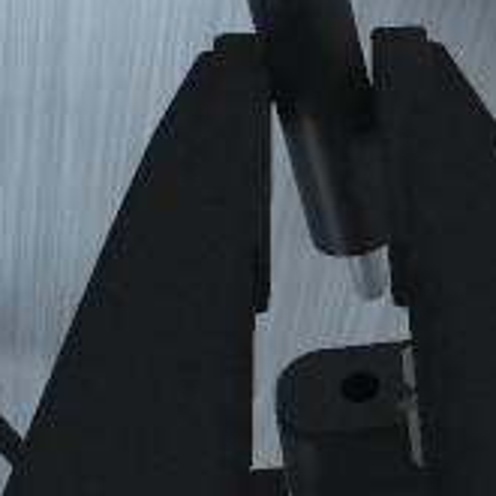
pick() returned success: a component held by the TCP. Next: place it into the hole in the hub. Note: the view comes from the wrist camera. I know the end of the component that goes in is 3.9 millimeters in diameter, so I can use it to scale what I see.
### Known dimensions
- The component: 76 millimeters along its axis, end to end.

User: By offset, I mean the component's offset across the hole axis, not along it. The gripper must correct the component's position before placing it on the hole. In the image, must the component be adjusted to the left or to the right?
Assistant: To the left
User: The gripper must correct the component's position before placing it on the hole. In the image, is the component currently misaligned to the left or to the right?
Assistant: To the right
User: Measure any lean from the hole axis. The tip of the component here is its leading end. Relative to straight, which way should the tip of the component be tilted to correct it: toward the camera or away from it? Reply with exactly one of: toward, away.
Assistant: away
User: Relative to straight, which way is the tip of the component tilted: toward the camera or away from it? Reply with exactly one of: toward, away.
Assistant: toward
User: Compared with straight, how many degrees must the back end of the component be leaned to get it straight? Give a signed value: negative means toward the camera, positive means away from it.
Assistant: -4°
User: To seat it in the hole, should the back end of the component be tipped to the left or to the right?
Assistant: right
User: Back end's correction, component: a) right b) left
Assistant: a
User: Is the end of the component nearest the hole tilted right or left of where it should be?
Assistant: right
